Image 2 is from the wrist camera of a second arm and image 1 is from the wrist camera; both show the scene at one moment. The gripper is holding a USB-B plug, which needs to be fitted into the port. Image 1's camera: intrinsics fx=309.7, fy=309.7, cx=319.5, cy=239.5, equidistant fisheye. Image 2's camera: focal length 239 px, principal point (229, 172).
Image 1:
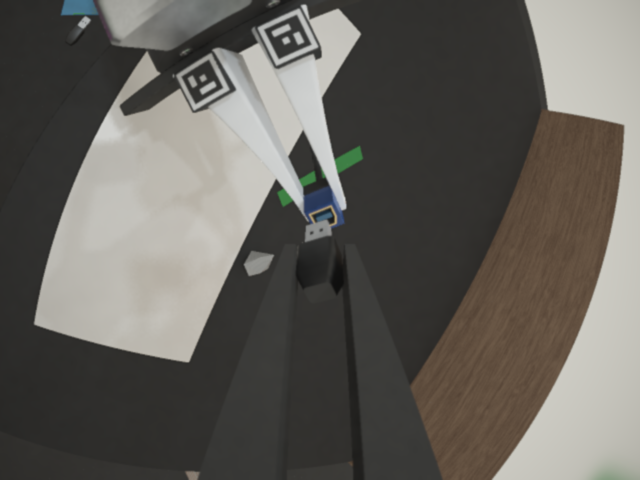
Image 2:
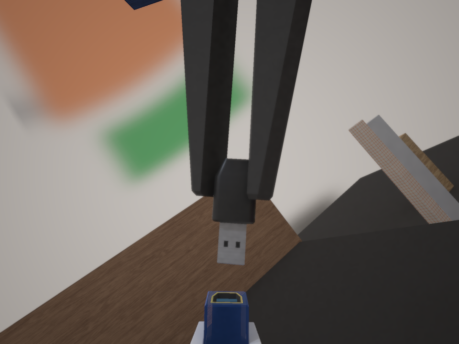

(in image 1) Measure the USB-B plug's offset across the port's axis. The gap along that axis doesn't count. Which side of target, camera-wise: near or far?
Near.

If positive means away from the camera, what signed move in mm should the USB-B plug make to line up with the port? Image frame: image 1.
+2.8 mm

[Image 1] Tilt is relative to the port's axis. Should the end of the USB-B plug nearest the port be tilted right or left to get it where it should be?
left

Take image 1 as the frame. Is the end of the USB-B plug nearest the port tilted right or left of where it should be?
right
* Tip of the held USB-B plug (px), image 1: (320, 230)
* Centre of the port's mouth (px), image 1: (324, 218)
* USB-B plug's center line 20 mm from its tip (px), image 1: (320, 267)
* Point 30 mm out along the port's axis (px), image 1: (330, 269)
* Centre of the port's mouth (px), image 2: (226, 297)
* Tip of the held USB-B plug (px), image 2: (231, 261)
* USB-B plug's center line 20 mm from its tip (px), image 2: (235, 195)
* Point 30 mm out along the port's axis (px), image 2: (228, 201)
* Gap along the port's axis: 11.6 mm
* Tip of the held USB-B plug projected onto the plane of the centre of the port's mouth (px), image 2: (230, 301)
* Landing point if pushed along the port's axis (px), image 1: (318, 213)
